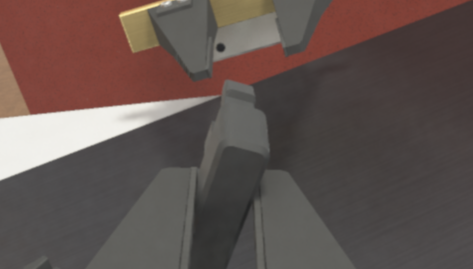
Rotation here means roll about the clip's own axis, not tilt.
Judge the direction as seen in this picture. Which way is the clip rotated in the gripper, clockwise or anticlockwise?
clockwise
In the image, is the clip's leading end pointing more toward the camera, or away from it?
away
